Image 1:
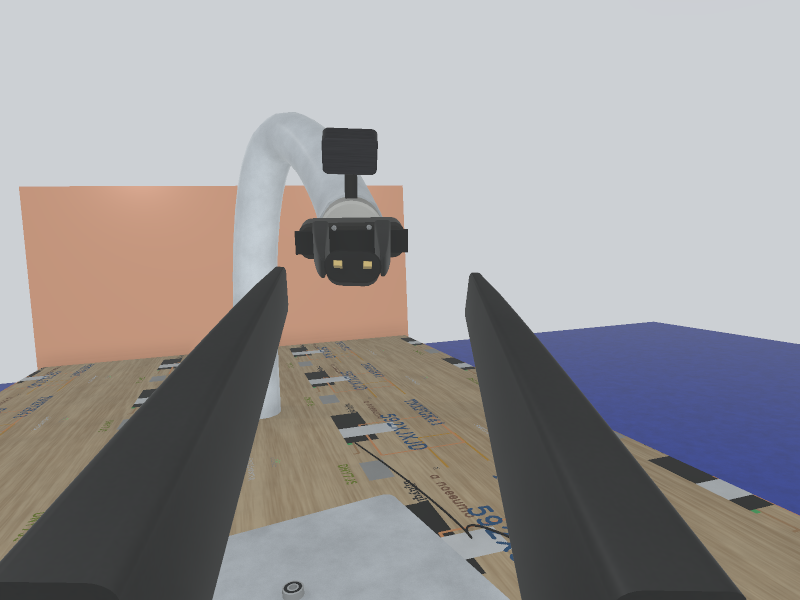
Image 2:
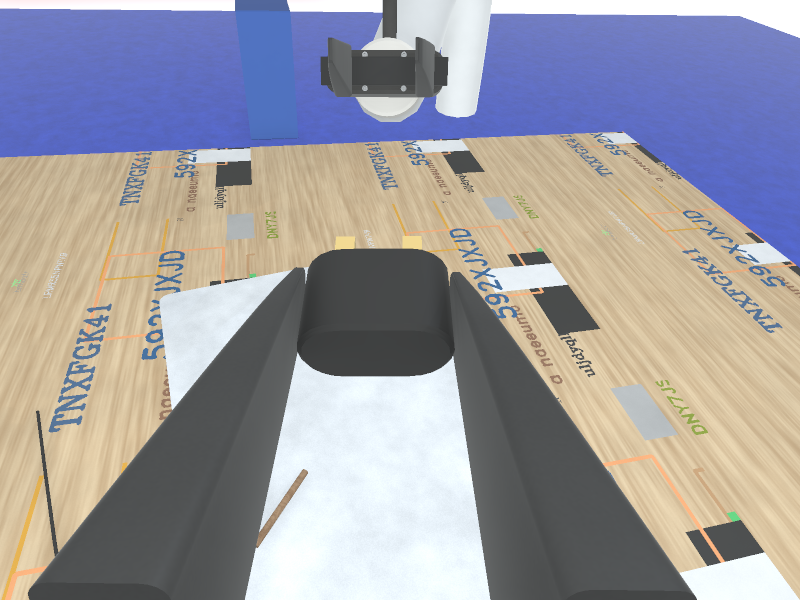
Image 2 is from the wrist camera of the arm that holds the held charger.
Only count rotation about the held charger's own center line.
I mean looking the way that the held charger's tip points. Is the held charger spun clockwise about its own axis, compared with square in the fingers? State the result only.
no
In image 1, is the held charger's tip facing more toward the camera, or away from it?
toward
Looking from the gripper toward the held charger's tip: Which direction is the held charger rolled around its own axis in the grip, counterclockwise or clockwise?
counterclockwise
